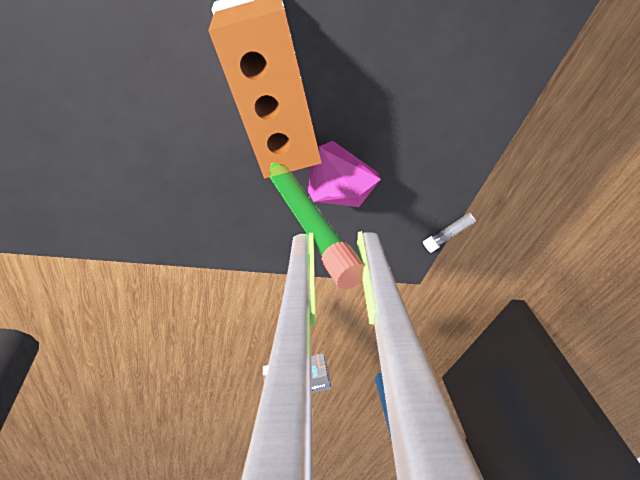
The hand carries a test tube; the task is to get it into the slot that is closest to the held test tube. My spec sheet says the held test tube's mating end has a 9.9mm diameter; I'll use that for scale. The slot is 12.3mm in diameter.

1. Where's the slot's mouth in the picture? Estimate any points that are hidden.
(278,143)

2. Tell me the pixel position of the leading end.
(273,164)

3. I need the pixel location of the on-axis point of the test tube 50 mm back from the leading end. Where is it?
(313,221)

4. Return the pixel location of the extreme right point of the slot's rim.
(290,142)

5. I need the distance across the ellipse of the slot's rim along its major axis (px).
23 px

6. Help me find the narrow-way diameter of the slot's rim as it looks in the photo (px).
21 px

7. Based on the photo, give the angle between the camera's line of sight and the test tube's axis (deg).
34.4 deg

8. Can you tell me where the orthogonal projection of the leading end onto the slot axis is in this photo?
(280,156)

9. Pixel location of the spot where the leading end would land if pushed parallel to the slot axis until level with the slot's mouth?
(271,151)

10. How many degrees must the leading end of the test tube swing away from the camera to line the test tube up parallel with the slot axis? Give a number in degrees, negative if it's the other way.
0.9

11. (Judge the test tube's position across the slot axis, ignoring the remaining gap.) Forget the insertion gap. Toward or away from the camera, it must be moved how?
Toward the camera

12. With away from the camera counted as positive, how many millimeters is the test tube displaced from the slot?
4.2 mm

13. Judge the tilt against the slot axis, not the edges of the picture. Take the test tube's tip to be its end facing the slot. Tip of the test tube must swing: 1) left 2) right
2
